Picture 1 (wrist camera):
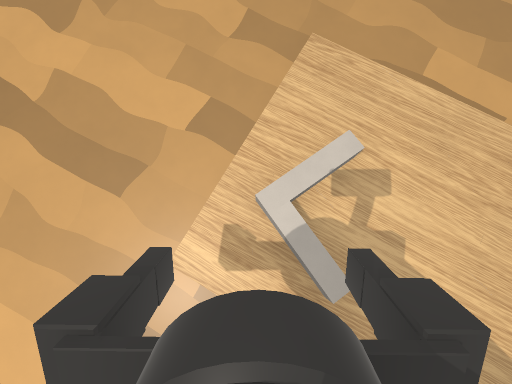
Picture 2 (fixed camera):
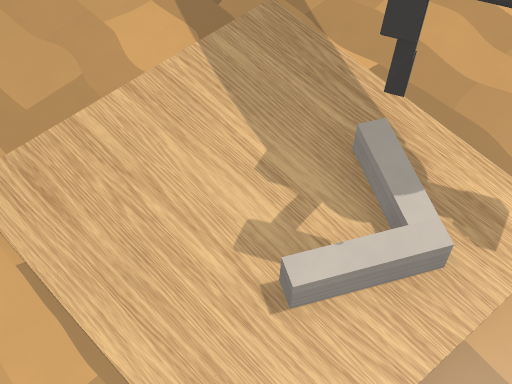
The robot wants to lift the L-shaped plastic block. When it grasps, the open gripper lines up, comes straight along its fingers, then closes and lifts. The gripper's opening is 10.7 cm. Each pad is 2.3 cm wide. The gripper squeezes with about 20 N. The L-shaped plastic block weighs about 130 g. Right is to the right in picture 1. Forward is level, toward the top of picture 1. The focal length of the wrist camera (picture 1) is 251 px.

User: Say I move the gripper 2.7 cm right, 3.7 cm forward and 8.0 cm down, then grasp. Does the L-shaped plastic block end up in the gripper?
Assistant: Yes

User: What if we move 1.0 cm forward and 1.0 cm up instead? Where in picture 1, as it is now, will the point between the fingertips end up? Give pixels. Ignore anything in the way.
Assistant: (259, 248)

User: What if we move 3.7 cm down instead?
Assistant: (259, 261)

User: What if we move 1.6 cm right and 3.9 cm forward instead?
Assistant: (283, 202)

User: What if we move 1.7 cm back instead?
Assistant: (259, 294)

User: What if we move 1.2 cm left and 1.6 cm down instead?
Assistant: (241, 263)

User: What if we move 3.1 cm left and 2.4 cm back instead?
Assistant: (208, 306)

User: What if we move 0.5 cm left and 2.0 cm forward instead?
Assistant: (252, 232)

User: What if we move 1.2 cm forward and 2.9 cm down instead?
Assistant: (259, 244)
